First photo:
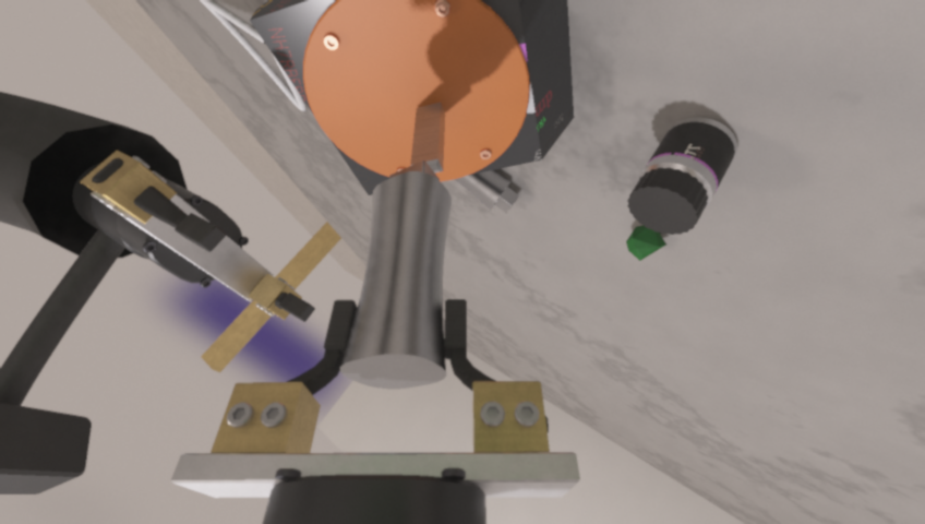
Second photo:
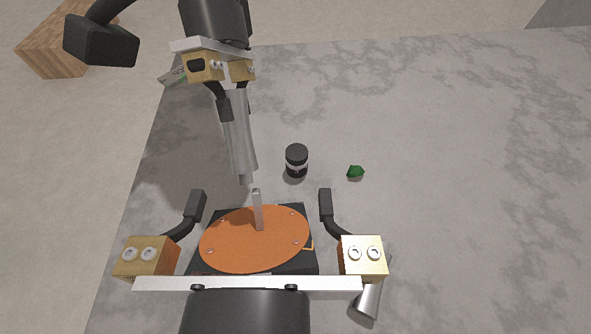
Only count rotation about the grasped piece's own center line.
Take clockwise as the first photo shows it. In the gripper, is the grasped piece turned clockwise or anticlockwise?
Anticlockwise

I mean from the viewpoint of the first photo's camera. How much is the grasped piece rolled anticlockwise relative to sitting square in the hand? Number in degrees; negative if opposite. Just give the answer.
28

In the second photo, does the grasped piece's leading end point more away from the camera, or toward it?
Away

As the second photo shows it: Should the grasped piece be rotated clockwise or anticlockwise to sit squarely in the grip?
Clockwise
